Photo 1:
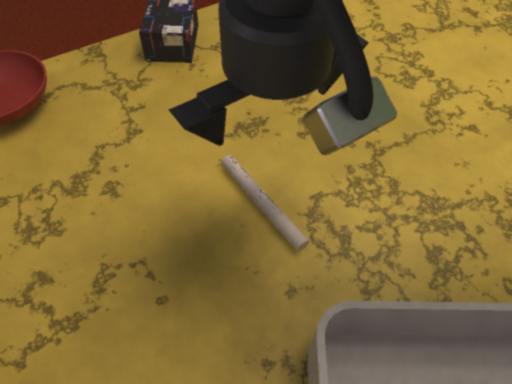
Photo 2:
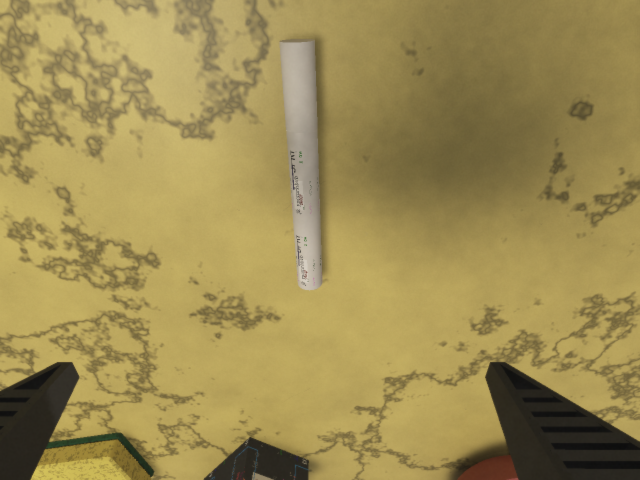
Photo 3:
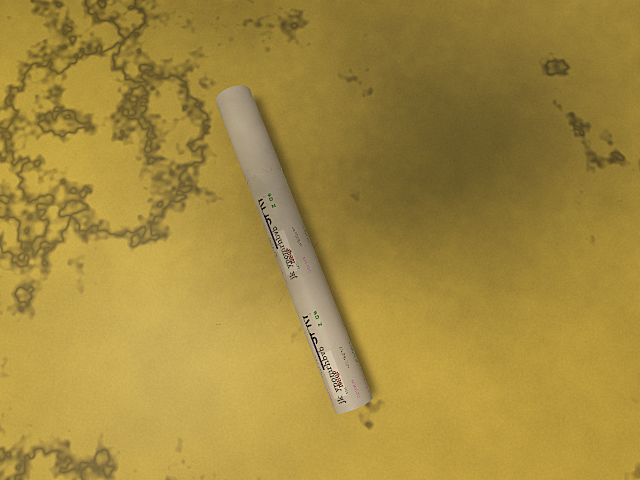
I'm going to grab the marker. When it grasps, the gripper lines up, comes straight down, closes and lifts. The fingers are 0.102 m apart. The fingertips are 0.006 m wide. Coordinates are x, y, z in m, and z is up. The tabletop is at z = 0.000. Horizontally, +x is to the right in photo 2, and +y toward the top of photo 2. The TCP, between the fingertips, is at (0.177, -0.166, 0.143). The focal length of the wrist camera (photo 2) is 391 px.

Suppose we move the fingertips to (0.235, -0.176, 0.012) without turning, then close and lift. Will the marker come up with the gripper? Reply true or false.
false

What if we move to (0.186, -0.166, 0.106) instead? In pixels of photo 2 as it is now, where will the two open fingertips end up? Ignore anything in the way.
(162, 277) and (473, 277)

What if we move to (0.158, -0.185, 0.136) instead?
(41, 394) and (395, 394)

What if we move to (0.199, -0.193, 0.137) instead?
(189, 412) and (532, 412)
